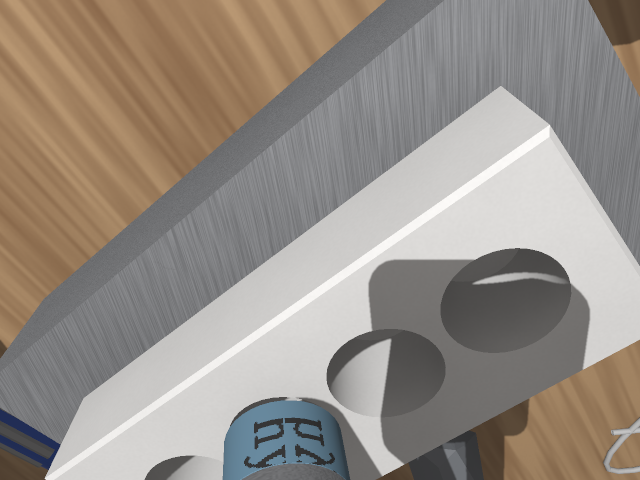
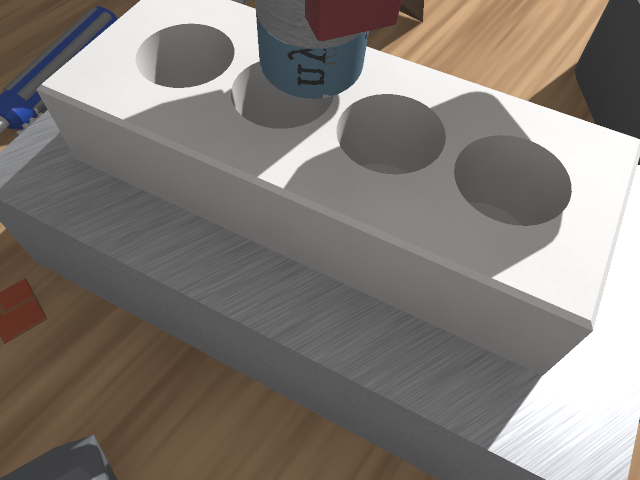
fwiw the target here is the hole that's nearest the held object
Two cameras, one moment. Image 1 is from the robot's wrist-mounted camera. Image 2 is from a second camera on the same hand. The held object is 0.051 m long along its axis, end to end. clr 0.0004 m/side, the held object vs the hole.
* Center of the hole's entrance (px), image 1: (284, 436)
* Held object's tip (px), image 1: (283, 441)
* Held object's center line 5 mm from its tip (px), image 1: (284, 460)
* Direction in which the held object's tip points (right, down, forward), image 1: [-0.12, -0.50, 0.86]
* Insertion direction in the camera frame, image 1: [-0.02, -0.50, 0.87]
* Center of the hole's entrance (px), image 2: (282, 91)
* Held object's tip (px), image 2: (311, 59)
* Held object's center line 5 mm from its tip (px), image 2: (312, 44)
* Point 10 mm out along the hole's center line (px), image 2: (280, 59)
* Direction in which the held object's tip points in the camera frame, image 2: [-0.05, 0.45, 0.89]
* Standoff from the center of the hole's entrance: 7.8 mm
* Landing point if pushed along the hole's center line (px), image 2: (311, 84)
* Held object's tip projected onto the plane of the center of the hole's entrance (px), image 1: (284, 413)
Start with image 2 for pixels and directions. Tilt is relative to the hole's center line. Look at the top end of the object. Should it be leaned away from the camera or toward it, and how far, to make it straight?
Away from the camera, 5.6 degrees
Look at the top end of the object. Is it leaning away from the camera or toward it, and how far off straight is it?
Toward the camera, 5.6 degrees
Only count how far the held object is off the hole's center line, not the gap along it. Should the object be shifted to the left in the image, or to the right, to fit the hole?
It should be shifted to the left.
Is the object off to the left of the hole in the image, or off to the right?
It's off to the right.
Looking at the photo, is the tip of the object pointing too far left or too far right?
It's pointing too far left.
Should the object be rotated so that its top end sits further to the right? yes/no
no
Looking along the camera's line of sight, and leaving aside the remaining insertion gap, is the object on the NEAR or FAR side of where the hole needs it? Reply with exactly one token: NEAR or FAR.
FAR
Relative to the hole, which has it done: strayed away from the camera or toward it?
away
